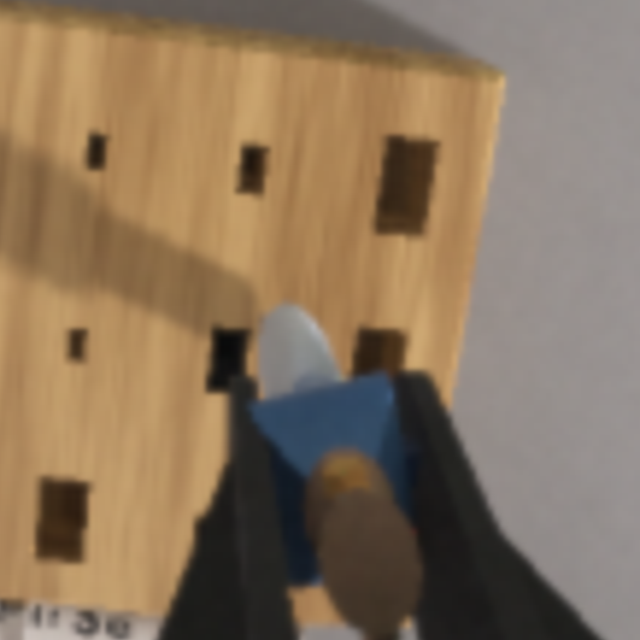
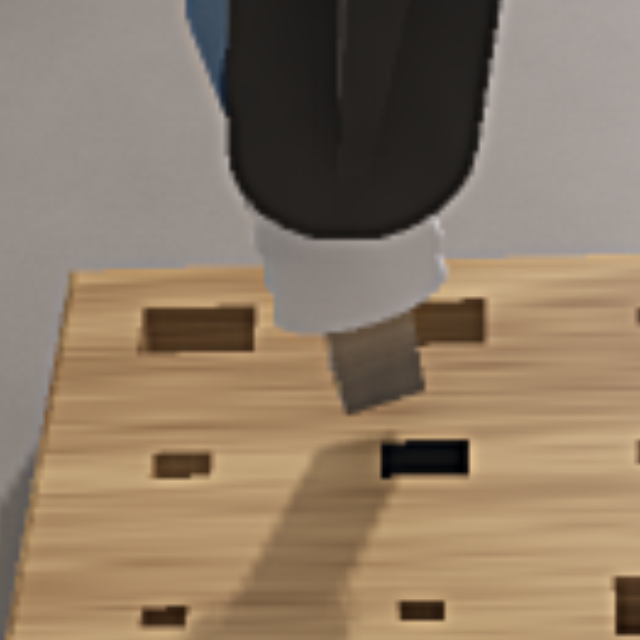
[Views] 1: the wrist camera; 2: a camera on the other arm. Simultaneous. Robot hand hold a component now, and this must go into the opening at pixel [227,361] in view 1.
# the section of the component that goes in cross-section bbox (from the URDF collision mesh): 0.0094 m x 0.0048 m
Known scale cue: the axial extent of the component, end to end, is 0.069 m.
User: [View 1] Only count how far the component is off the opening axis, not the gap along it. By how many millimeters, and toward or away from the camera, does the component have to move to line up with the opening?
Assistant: 2.3 mm away from the camera.

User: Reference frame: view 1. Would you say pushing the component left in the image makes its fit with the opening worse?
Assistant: No

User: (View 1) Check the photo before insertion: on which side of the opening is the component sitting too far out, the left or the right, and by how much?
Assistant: The right, 8.1 mm

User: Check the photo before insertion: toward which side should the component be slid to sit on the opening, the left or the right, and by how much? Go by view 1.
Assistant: The left, 8.1 mm

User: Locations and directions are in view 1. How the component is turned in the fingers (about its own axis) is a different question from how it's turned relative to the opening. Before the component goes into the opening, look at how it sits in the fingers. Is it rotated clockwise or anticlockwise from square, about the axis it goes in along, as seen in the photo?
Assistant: It's rotated anticlockwise from square.

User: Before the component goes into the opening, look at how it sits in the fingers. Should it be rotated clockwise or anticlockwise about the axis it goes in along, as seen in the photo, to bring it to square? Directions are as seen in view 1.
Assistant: It should be rotated clockwise.

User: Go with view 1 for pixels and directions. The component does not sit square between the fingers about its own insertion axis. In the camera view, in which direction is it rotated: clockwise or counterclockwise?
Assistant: Counterclockwise

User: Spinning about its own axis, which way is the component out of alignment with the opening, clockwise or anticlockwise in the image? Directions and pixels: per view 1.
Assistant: It's out anticlockwise.

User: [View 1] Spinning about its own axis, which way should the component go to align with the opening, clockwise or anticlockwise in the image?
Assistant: It should go clockwise.

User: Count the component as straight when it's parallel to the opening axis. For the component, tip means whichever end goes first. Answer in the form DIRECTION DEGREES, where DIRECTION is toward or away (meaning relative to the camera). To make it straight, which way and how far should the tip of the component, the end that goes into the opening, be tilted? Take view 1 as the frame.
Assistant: toward 3.1
